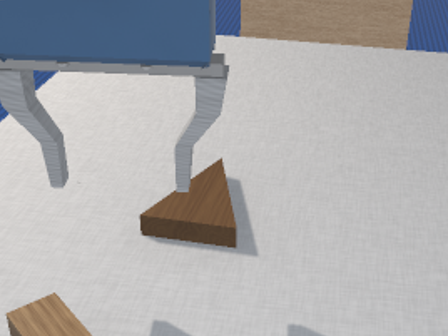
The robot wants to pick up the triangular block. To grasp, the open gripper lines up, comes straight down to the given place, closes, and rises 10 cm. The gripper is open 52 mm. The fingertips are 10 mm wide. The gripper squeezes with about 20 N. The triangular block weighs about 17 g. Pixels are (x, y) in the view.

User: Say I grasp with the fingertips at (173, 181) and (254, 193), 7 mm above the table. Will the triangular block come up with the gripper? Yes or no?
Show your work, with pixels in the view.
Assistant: Way in: clear.
The fingers overlap it by 6 mm from their tips.
Width at the pads: 22 mm
Once gripped, the pads press on it about 20° from head-on.
Weight: about 17 g
Center of mass: (200, 207), 22 mm horizontally from the middle of where it's gripped
The pads can hold that.
Answer: Yes
